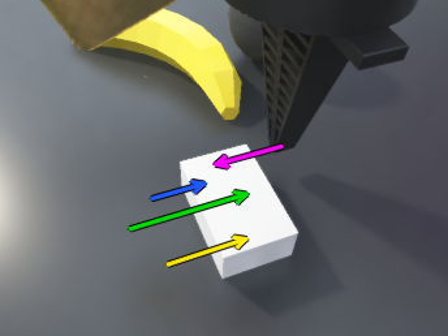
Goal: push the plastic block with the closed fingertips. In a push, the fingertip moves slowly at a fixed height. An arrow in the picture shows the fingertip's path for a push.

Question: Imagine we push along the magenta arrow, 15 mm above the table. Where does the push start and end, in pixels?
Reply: From (281, 146) to (216, 164)

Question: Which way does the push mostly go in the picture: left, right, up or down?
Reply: left

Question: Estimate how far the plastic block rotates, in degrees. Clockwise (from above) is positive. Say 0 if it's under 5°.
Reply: -30
